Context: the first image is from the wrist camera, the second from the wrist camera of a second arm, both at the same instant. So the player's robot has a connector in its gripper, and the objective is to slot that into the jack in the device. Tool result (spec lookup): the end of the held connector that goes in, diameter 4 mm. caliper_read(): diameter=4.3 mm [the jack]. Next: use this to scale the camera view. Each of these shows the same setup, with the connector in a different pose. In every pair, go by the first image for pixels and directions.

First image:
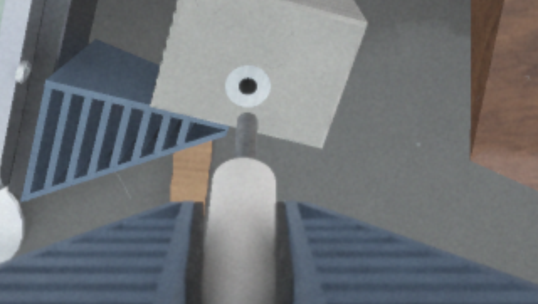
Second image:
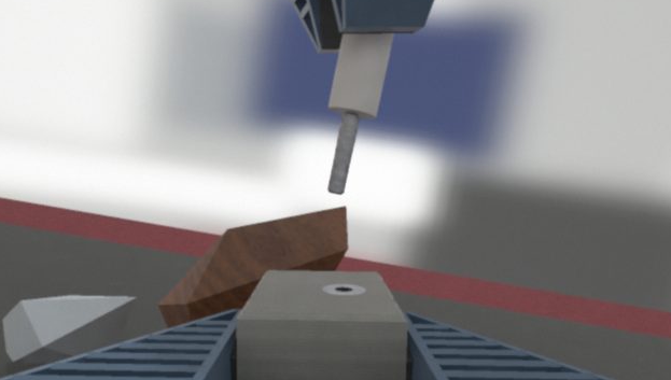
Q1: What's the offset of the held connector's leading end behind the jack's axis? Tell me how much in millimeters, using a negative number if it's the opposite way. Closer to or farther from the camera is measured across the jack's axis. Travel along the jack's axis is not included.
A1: -2.8
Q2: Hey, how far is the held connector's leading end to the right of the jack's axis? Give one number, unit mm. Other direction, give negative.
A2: -0.6
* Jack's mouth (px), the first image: x=247, y=86

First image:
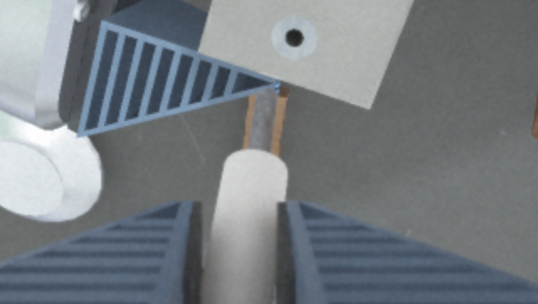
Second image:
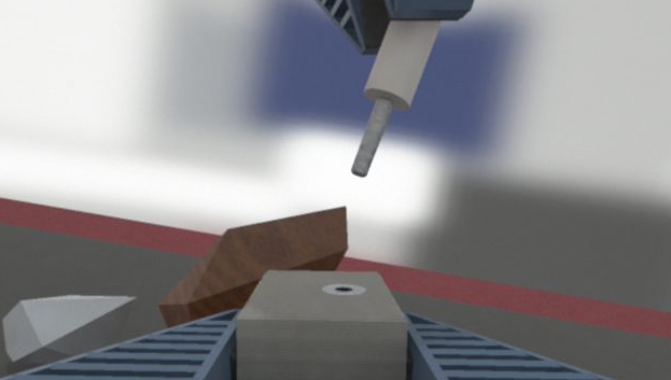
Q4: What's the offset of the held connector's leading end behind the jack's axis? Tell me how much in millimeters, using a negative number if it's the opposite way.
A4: 2.4
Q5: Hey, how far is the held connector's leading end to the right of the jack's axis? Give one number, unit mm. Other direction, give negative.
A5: -2.0
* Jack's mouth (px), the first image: x=294, y=37

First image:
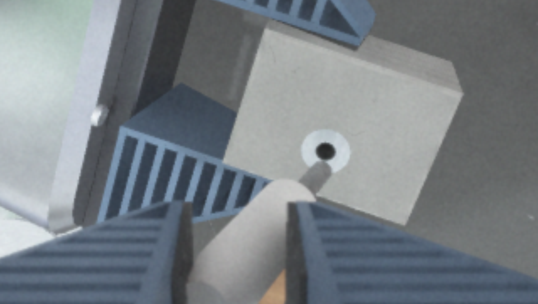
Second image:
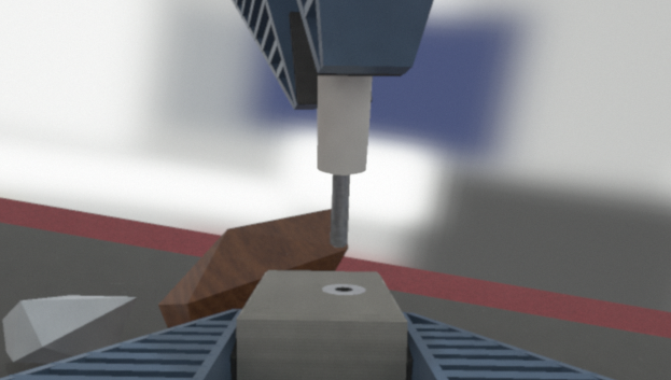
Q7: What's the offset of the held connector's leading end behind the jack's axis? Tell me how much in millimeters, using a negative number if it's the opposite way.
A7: -1.4
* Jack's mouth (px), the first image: x=325, y=151
